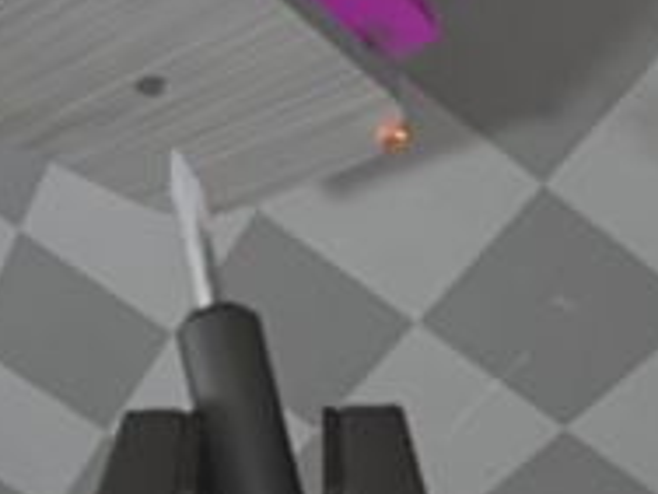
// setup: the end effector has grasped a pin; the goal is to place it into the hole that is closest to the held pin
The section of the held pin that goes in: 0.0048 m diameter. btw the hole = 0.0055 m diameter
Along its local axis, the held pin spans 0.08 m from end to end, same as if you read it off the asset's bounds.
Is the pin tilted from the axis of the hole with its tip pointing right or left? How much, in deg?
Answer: left, 6.8°
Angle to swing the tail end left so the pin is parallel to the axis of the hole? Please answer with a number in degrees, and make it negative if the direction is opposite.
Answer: 6.8
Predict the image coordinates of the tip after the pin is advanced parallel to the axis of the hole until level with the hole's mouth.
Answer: [169, 100]
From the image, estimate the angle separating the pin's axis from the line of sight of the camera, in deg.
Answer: 62.0°
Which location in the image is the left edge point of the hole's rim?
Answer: [135, 87]
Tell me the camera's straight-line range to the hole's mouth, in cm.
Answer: 17.3 cm
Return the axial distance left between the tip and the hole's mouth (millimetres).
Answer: 8 mm
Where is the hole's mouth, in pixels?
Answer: [153, 86]
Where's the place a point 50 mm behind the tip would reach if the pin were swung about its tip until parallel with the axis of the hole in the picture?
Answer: [209, 464]
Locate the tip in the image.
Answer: [175, 148]
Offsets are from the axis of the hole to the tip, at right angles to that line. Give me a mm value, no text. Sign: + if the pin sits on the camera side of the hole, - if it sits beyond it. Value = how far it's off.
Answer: -4
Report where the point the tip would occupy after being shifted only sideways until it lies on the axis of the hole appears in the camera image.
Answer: [158, 135]
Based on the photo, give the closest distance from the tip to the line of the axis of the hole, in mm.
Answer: 5 mm
